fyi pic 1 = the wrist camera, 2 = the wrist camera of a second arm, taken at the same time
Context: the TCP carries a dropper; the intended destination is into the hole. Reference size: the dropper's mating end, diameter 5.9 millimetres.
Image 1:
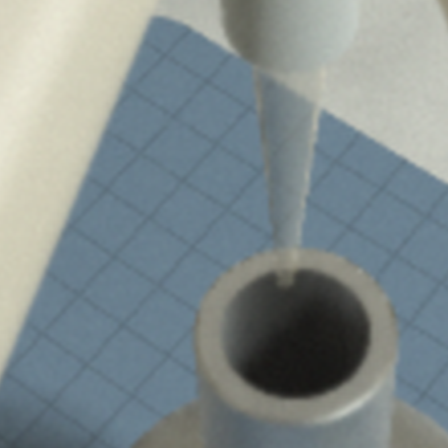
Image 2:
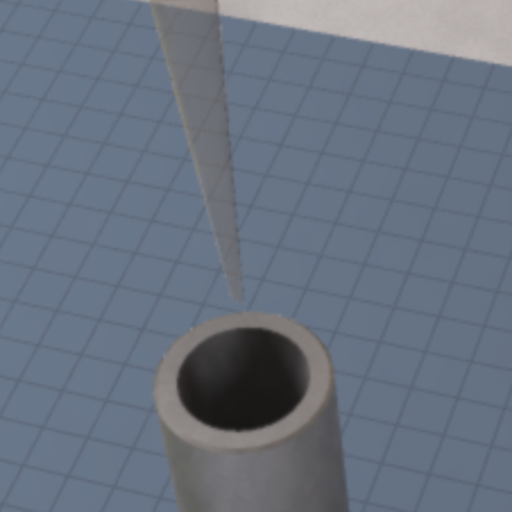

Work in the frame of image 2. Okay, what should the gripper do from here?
It's lined up and straight, so guide it straight in.
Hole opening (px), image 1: [295, 332]
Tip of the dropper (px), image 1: [285, 280]
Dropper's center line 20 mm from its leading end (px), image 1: [287, 164]
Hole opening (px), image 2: [243, 378]
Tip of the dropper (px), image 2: [237, 297]
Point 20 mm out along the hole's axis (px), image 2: [221, 240]
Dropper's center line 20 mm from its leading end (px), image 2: [210, 144]
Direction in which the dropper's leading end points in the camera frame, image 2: [0.07, 0.67, 0.74]
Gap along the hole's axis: 11.1 mm
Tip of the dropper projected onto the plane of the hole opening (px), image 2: [249, 371]
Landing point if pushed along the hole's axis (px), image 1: [286, 339]
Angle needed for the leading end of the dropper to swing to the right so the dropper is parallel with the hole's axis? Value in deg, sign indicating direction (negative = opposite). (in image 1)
1
